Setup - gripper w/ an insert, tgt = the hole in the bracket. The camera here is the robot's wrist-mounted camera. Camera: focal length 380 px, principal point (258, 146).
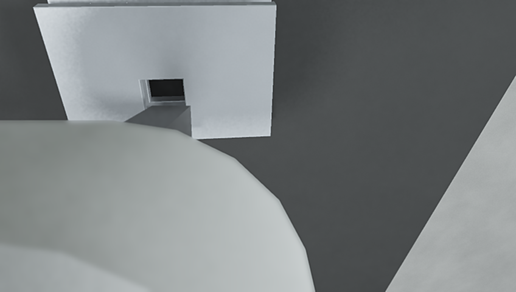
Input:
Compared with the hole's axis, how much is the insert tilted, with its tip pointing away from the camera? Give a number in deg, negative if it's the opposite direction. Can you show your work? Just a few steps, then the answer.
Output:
Tip at (172, 124)
10 mm back along its center line: (167, 128)
If it were straight, that would be at (170, 135)
The difference has a component of 5.1 px towards the camera
At about 1.7 px/mm, that's 5.1 / 1.7 = 3.0 mm
Its rear end leans asin(3.0 / 10) = 17° that way, so its tip points away from the camera
Answer: +17

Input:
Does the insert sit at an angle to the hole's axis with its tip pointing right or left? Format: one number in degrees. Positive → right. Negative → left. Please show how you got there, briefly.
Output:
Tip at (172, 124)
10 mm back along its center line: (167, 128)
If it were straight, that would be at (170, 135)
The difference has a component of 4.0 px left
At about 2.08 px/mm, that's 4.0 / 2.08 = 1.9 mm
Its rear end leans asin(1.9 / 10) = 11° that way, so its tip points right
Answer: +11

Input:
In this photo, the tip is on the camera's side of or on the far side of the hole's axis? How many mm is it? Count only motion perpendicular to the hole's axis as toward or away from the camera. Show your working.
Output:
Tip at (172, 124), hole at (163, 98)
Gap along the axis ≈ 18.4 mm
Pushed straight in, it lands at (174, 107)
Its miss has a component of 6.4 px away from the camera
Scale that way ≈ 1.59 px/mm
Offset = 6.4 / 1.59 = 4.0 mm
Answer: far side, 4.0 mm

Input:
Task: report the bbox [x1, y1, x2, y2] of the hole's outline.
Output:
[139, 79, 186, 117]

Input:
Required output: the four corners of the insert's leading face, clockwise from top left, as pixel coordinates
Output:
(151, 105), (190, 105), (192, 143), (154, 143)

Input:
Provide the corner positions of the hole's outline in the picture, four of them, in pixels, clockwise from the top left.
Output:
(139, 80), (182, 79), (186, 115), (145, 117)

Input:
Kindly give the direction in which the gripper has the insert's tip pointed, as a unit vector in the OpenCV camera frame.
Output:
[0.00, -0.26, 0.97]

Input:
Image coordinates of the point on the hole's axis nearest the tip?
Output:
(160, 115)
